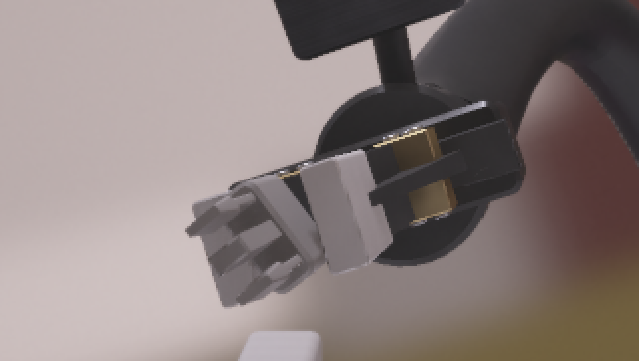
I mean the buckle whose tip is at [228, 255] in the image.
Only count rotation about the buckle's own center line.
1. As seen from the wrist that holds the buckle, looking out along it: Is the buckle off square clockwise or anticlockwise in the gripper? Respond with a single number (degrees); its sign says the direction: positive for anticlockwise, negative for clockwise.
-20

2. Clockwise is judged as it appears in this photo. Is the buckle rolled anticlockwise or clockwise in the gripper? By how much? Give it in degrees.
20° anticlockwise

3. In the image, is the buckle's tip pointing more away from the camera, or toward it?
toward

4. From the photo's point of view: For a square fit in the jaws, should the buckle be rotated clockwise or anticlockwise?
clockwise
